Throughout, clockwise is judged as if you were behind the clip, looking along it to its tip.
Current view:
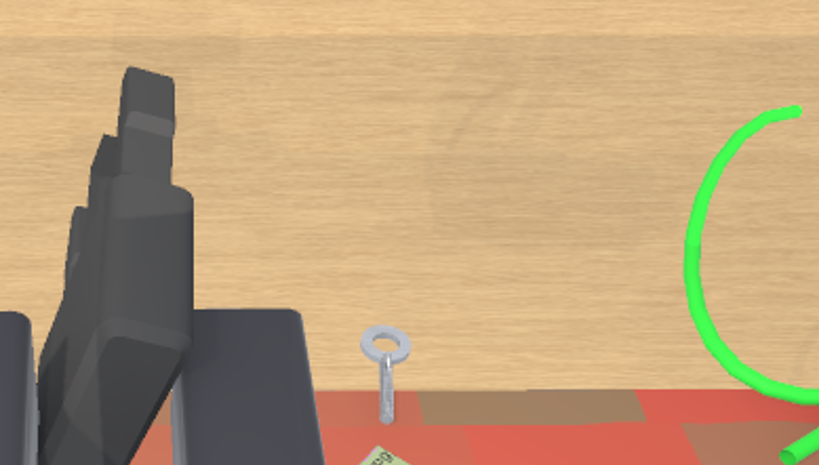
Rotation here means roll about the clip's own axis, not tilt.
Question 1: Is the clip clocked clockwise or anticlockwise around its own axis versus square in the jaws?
Clockwise
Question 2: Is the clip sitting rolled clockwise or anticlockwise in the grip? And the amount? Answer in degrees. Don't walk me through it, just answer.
17° clockwise
